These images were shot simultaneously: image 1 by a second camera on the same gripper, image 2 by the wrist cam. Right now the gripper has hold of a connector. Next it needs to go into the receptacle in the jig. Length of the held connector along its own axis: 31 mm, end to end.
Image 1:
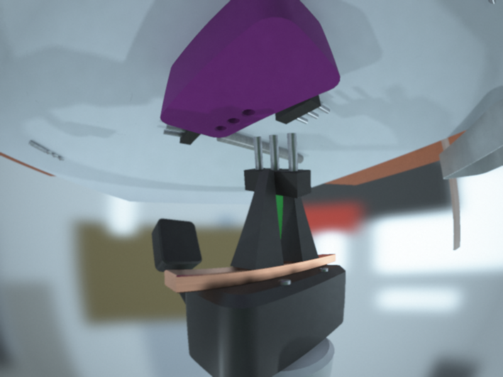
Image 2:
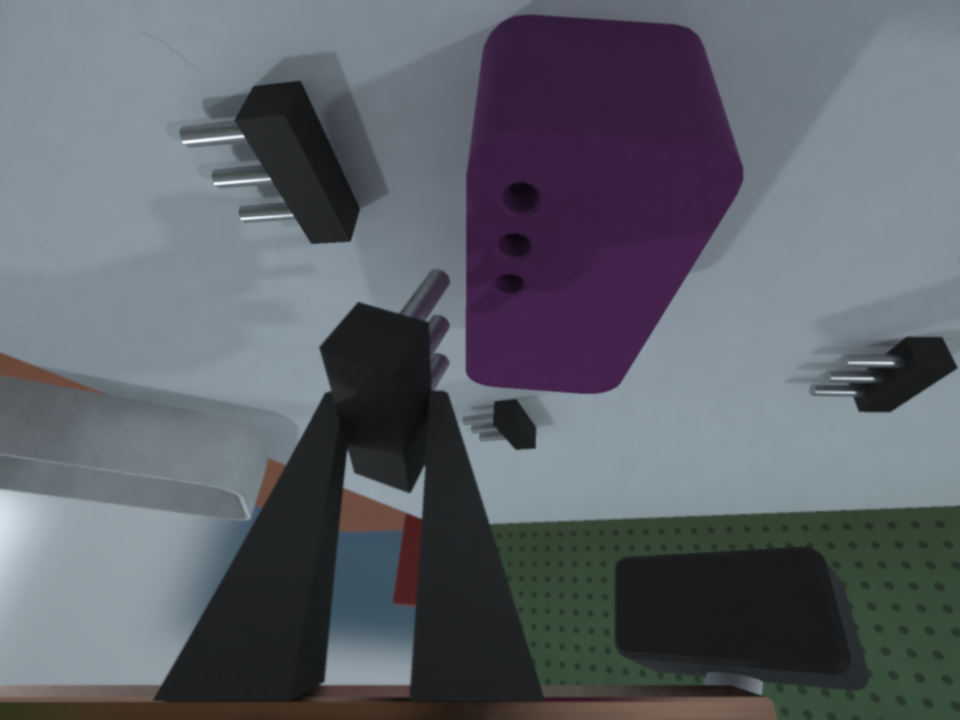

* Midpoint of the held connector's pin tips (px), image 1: [273, 135]
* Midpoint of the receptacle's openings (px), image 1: [233, 121]
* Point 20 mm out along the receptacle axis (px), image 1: [233, 155]
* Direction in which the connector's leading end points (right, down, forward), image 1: [-0.06, -0.98, -0.19]
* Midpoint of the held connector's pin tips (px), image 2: [440, 322]
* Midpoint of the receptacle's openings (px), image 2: [514, 248]
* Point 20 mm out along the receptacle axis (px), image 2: [510, 330]
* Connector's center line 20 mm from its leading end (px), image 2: [399, 387]
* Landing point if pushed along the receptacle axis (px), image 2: [444, 291]
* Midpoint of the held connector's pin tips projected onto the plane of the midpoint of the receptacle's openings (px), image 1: [272, 120]
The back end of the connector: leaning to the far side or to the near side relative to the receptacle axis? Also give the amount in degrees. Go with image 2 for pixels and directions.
12° to the near side
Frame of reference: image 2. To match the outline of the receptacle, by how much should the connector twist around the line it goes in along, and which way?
Clockwise, 2°.
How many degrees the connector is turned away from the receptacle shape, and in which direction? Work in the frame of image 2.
2° counterclockwise
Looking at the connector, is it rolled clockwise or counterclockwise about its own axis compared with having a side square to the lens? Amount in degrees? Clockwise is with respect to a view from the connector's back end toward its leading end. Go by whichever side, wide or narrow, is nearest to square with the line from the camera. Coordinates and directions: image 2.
24° counterclockwise
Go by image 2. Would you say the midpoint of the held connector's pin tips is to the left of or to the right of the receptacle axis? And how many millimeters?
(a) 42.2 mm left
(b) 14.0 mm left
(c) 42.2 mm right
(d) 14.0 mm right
b
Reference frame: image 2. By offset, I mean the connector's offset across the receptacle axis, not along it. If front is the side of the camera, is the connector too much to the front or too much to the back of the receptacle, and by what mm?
Too much to the back, 16.1 mm.
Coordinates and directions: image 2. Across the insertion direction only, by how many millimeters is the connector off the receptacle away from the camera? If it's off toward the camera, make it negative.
+16.1 mm
